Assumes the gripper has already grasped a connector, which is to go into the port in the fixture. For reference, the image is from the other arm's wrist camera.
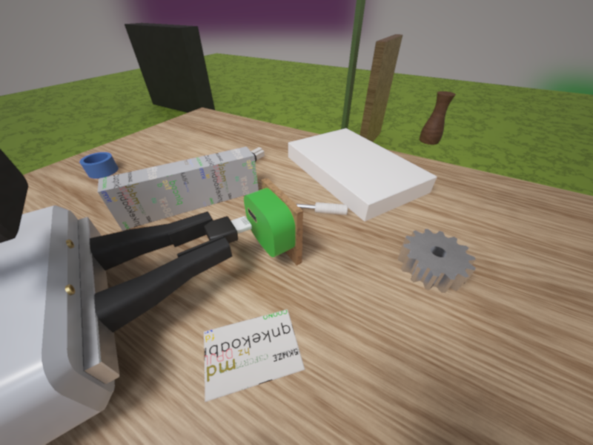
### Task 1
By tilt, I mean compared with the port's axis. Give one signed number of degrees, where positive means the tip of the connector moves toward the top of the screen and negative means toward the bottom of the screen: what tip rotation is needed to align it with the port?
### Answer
4
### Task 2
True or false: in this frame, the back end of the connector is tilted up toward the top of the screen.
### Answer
True
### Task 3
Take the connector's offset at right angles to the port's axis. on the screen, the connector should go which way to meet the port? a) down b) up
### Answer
b
